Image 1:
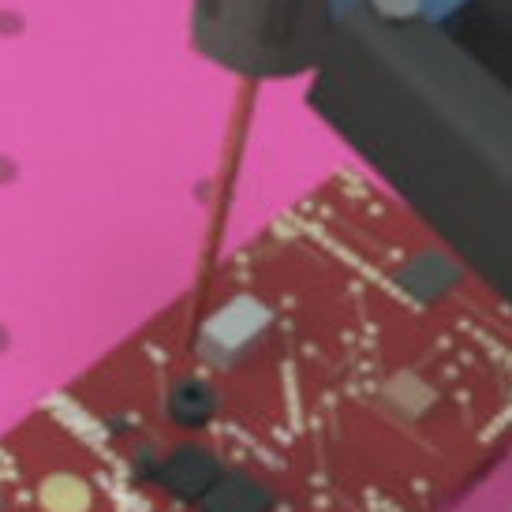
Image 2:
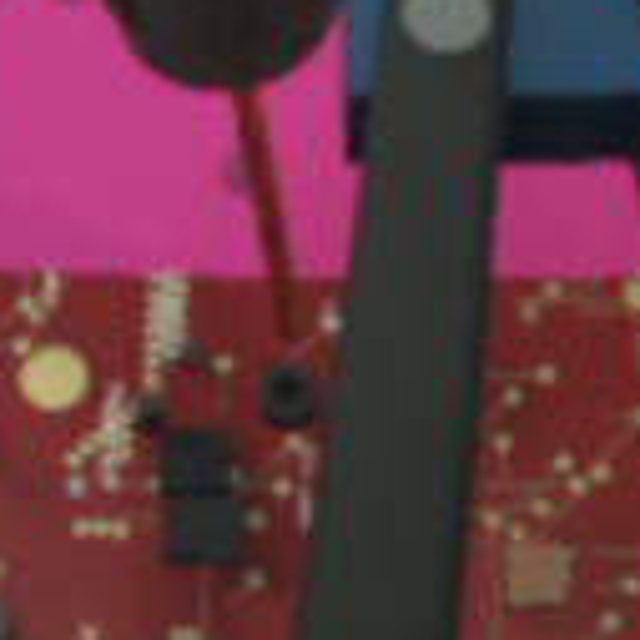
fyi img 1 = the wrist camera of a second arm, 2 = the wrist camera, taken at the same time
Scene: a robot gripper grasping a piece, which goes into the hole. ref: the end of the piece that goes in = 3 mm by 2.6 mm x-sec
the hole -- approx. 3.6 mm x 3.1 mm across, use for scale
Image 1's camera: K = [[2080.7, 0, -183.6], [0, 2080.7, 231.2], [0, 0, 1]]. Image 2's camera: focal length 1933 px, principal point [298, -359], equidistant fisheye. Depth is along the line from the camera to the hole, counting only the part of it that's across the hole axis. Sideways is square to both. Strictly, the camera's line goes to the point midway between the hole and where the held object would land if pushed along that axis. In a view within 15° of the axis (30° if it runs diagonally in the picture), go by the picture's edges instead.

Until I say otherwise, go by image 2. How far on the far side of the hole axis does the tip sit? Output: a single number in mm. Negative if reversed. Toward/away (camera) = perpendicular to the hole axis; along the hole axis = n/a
3.6
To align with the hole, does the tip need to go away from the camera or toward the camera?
toward
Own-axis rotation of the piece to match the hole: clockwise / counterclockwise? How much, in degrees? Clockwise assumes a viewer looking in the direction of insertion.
Can't tell exactly from this view: somewhere between 28° clockwise and 19° counterclockwise. A closer look or another angle would help.
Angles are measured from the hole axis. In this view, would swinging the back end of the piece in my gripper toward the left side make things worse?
Yes
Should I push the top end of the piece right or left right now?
Right
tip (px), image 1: [187, 345]
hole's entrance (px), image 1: [194, 393]
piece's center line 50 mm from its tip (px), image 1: [237, 131]
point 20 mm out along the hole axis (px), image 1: [220, 312]
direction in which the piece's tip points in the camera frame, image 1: [0.01, 0.62, 0.79]
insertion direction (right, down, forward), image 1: [-0.06, 0.66, 0.75]
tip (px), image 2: [291, 332]
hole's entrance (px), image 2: [288, 389]
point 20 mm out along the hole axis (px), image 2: [290, 322]
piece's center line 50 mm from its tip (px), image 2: [249, 117]
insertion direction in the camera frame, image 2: [-0.01, 0.68, 0.73]
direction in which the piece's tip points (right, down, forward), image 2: [0.07, 0.68, 0.73]
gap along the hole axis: 8.4 mm
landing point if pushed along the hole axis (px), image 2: [290, 360]
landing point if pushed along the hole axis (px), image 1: [177, 379]
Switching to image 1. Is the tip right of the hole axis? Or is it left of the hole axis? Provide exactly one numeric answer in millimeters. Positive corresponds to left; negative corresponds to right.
3.2
